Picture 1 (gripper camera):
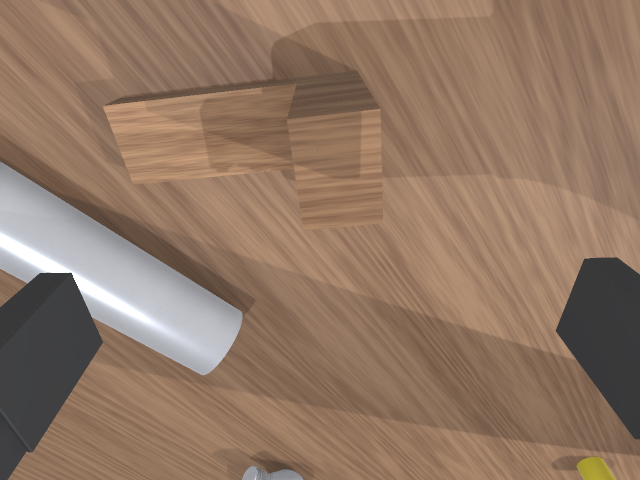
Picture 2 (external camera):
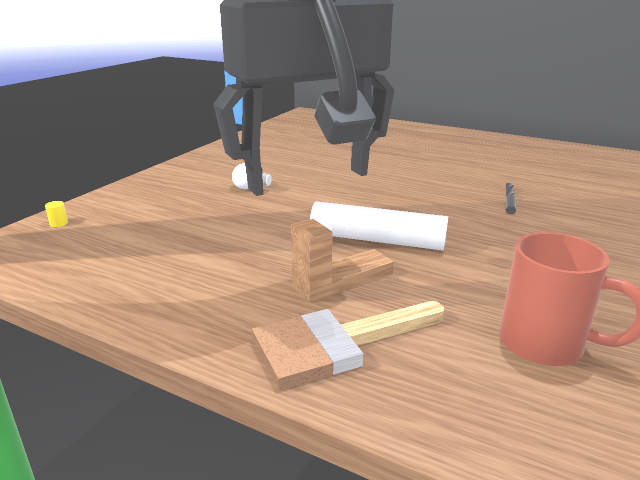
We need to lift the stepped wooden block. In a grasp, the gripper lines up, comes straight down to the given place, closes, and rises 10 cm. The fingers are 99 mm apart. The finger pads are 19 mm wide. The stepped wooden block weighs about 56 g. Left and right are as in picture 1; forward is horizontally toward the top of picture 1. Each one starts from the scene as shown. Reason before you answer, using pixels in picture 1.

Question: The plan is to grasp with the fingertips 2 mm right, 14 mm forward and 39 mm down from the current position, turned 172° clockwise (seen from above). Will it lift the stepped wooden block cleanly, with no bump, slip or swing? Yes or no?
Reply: Open fingertips: (160, 198) and (519, 140)
Their height above the table: 71 mm
Way in: clear.
Between the pads: nothing. They close 2 mm short of it.
Answer: No

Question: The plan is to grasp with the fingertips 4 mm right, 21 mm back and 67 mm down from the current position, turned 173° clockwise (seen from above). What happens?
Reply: Open fingertips: (209, 245) and (464, 212)
Their height above the table: 42 mm
Way in: clear.
Between the pads: nothing. They close 6 mm to the side of it.
Answer: The fingers miss it, and close on air.

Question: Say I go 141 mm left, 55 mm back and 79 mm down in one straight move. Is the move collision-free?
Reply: Path of the gripper's tip: (326, 302) to (12, 281)
Height above the table: 110 mm to 31 mm
After 165 mm, a finger hits the solid steel rod at (134, 294).
Answer: No
